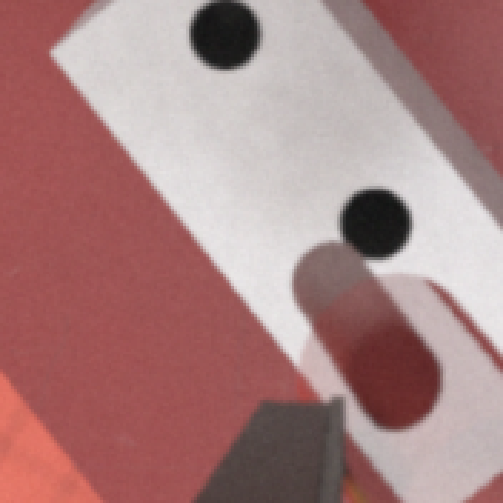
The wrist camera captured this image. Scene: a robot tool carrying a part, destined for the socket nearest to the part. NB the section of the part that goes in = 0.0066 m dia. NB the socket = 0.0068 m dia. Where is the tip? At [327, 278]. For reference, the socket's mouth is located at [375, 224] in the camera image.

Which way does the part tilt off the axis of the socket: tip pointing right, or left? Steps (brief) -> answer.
Tip at [327, 278]
30 mm back along its center line: [449, 456]
If it were straight, that would be at [304, 458]
The difference has a component of 144.6 px right
At about 15.17 px/mm, that's 144.6 / 15.17 = 9.5 mm
Its tail end leans asin(9.5 / 30) = 18° that way, so its tip points left
Final answer: Left
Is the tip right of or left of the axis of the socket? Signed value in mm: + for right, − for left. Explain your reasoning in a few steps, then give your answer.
Tip at [327, 278], socket at [375, 224]
Gap along the axis ≈ 12.8 mm
Pushed straight in, it lands at [334, 223]
Its miss has a component of 40.8 px left
Scale that way ≈ 10.9 px/mm
Offset = 40.8 / 10.9 = 3.7 mm
Final answer: -3.7
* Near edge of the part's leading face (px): [331, 239]
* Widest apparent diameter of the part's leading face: 82 px
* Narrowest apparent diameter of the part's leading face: 71 px
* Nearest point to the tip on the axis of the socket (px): [372, 279]
